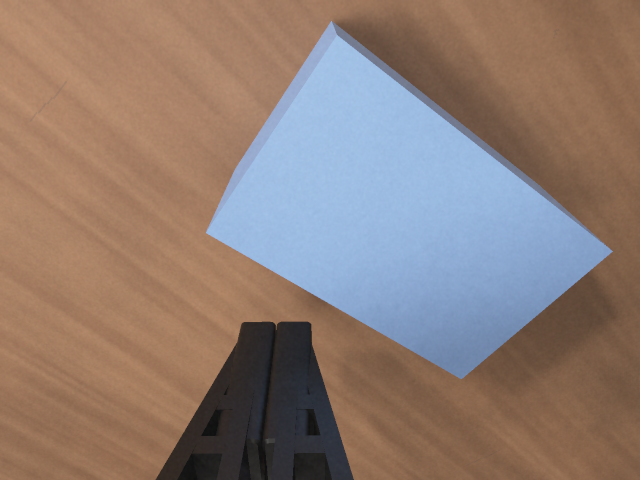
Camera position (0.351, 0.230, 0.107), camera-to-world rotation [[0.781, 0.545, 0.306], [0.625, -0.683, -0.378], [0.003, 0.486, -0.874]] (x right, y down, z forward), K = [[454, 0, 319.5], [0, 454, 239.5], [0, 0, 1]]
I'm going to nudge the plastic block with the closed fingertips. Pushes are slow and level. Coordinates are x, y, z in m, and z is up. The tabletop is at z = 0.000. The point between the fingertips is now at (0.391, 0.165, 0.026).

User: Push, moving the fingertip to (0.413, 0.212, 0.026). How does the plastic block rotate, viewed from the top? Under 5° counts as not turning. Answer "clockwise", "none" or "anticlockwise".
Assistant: anticlockwise
